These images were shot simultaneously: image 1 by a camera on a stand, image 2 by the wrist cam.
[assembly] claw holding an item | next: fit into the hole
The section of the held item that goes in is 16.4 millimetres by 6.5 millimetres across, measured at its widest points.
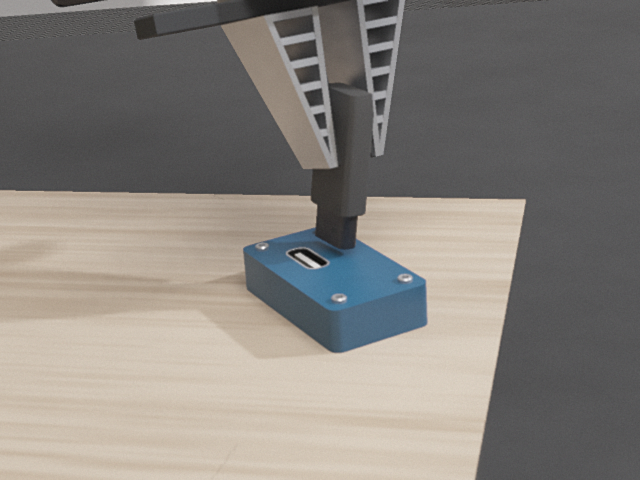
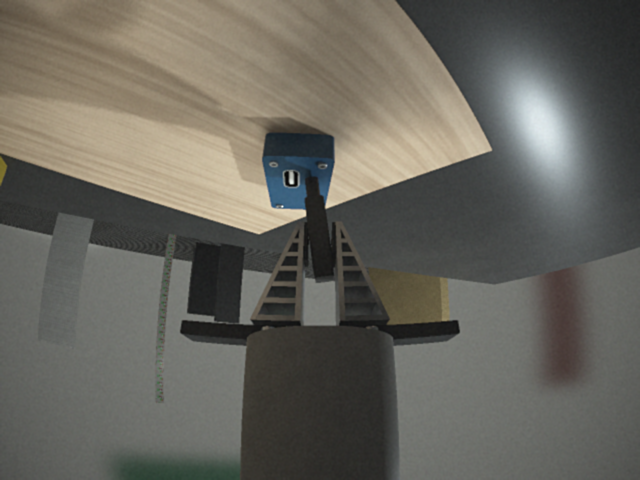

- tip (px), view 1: (334, 241)
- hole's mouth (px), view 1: (307, 258)
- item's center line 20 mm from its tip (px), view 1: (339, 180)
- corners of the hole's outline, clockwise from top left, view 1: (284, 252), (304, 246), (330, 264), (310, 269)
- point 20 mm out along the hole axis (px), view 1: (303, 197)
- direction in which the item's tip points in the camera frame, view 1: [-0.07, 0.94, 0.32]
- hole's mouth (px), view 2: (291, 179)
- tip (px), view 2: (311, 184)
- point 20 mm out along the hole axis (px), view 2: (288, 215)
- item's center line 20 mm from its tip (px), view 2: (316, 220)
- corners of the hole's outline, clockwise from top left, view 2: (283, 170), (298, 170), (298, 187), (285, 186)
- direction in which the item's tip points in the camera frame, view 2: [-0.13, -0.95, 0.29]
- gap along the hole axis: 2.7 mm
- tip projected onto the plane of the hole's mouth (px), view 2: (311, 179)
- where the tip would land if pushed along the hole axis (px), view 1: (335, 249)
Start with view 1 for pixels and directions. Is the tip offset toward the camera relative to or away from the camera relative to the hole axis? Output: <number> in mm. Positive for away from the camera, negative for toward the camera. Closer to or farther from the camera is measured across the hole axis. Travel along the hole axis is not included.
5.5
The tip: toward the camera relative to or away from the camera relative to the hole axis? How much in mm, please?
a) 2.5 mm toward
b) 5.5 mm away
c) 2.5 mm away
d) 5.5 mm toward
b
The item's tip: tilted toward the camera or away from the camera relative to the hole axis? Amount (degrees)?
toward, 4°
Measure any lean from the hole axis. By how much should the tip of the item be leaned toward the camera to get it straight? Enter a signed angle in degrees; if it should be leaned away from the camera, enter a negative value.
-4°
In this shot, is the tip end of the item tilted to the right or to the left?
It's tilted to the left.
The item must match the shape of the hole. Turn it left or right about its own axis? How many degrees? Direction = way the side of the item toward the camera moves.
left, 4°
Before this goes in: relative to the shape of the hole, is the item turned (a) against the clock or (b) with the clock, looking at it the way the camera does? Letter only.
a
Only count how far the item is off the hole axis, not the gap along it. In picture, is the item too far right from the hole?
Yes
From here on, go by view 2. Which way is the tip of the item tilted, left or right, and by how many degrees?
Left, 8 degrees
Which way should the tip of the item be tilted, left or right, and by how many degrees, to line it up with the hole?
Right, 8 degrees
